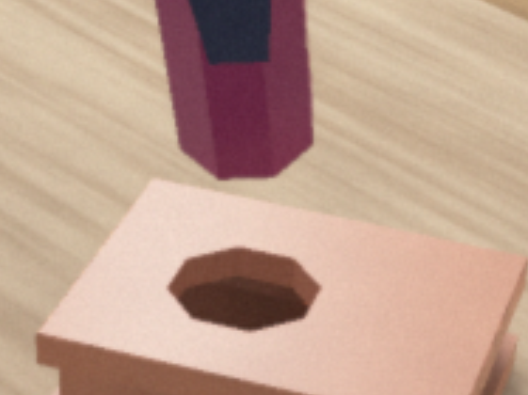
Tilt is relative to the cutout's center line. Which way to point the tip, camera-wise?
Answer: Toward the camera.

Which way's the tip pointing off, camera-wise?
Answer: Away from the camera.

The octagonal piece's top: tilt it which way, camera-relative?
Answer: Away from the camera.

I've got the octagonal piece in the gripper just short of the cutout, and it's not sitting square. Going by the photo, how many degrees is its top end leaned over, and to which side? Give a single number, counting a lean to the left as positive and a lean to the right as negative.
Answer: 6°

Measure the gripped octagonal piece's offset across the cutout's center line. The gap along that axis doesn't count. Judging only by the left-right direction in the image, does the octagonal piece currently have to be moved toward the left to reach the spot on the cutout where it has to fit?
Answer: No

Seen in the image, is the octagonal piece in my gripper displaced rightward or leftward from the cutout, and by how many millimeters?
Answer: Leftward, 1.0 mm

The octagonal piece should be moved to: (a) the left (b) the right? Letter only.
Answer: b

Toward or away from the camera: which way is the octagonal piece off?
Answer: Toward the camera
